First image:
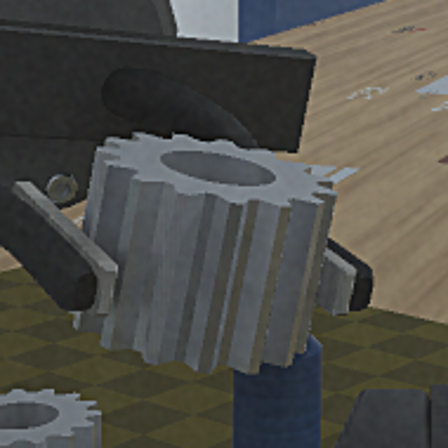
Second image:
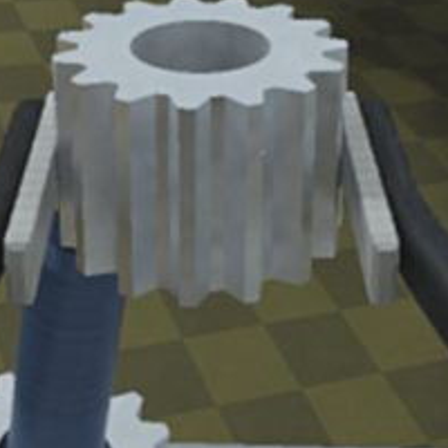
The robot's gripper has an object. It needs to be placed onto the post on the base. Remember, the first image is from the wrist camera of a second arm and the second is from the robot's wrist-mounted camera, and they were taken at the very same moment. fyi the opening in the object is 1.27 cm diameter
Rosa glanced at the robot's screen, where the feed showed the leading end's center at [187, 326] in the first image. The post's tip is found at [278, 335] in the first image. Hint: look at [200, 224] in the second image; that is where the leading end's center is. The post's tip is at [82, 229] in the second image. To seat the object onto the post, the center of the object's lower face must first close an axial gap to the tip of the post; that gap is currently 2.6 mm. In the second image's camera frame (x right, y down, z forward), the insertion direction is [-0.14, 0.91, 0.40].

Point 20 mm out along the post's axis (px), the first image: [280, 160]
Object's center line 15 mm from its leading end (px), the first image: [213, 194]
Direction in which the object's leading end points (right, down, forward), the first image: [-0.20, 0.97, 0.13]
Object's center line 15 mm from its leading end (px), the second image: [200, 76]
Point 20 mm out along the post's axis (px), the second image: [105, 45]
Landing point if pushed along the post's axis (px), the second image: [196, 246]
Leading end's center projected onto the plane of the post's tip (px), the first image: [187, 349]
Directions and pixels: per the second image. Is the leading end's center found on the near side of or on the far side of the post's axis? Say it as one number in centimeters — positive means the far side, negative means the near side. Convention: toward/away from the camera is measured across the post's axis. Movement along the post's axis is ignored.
0.00
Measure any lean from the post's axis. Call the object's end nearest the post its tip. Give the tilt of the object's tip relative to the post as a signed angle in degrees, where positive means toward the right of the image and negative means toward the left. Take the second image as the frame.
+8°
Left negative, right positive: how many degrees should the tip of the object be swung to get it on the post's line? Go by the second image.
-8°
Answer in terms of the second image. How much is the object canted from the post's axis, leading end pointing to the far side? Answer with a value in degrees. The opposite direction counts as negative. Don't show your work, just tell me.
-7
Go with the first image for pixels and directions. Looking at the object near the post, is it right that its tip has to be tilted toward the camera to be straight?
Yes
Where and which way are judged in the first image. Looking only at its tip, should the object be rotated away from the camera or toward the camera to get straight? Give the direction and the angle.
Toward the camera, 3°
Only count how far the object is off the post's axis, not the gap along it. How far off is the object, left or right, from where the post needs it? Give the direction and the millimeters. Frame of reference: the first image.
10.0 mm left
